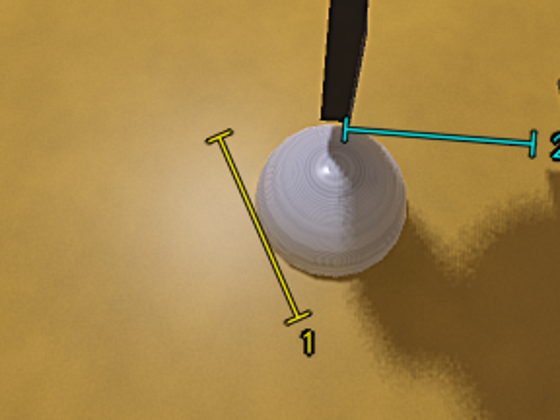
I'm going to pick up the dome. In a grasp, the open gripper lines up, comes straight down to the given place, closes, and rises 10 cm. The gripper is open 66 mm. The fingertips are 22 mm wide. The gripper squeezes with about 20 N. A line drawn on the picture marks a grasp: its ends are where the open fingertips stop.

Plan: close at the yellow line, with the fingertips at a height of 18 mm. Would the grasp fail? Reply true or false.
true
